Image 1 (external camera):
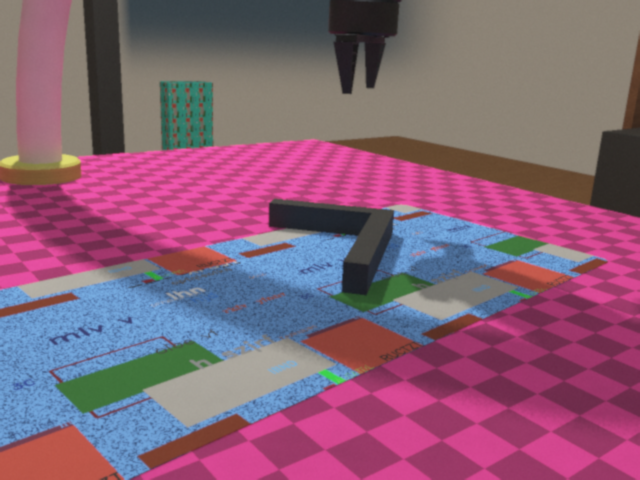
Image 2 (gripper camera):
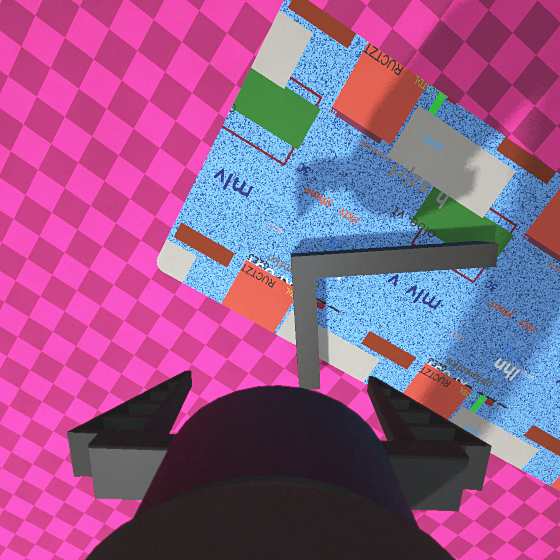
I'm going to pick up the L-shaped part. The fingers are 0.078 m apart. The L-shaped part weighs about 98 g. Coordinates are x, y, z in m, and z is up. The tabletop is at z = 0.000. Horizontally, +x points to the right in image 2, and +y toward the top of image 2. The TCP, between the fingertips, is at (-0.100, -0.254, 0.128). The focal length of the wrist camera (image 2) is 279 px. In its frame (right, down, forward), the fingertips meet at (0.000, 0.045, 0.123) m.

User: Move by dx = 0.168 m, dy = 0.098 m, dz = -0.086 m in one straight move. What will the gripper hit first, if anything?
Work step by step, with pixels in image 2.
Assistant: Path of the gripper's tip: (279, 381) to (534, 176)
Height above the table: 0.128 m to 0.042 m
Nothing is in the way.
Answer: Nothing

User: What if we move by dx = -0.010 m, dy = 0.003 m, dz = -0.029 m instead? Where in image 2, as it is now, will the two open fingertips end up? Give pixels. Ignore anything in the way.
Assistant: (190, 343) and (334, 348)

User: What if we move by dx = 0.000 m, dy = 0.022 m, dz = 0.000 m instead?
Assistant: (187, 330) and (370, 336)

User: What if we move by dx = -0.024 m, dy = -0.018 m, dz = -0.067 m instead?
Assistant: (190, 347) and (302, 350)

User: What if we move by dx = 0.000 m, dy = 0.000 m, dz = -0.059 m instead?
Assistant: (221, 328) and (341, 331)

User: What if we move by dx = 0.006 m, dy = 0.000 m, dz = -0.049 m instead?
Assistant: (226, 334) and (353, 338)

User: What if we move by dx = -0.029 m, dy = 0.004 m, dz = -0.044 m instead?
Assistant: (166, 331) and (297, 335)

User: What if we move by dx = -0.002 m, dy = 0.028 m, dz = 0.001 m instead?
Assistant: (181, 318) and (368, 324)

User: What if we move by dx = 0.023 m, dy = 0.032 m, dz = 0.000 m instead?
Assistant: (240, 309) and (427, 314)
